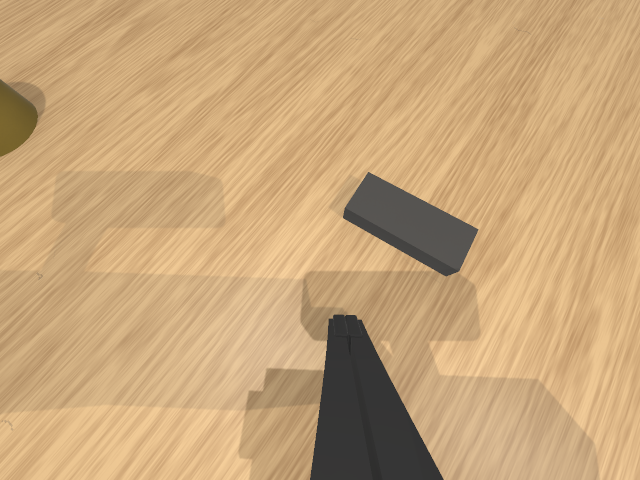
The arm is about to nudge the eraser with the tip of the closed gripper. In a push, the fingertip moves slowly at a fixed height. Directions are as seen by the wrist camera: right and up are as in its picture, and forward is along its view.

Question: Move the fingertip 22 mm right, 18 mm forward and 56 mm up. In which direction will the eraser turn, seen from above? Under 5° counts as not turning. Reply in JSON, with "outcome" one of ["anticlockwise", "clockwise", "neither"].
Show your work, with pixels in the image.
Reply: The push goes from (344, 332) to (385, 209).
In the image, it goes mostly up.
The center of mass is at (406, 223).
The push's line passes left of the center of mass.
Pushing up, left of the center of mass, turns it clockwise.
Answer: {"outcome": "clockwise"}
